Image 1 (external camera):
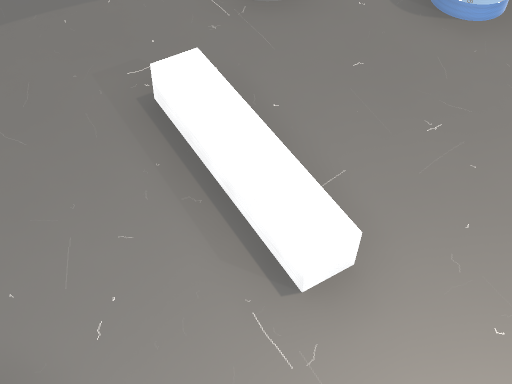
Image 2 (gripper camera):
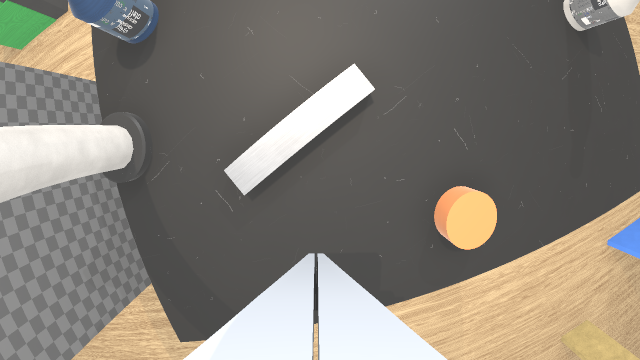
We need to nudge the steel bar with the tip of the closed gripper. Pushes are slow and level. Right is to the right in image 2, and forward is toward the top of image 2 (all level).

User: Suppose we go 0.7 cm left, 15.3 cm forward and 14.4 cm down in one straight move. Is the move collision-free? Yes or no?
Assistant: Yes
